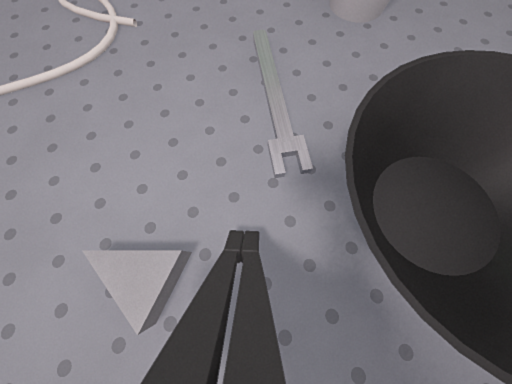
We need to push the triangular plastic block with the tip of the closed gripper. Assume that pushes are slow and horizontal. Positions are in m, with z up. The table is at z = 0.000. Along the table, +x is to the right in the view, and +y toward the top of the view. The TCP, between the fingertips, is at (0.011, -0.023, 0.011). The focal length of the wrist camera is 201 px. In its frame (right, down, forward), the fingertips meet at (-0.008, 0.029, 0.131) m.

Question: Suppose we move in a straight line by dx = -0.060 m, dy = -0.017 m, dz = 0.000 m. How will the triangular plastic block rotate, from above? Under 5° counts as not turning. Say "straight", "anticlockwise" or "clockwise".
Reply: anticlockwise
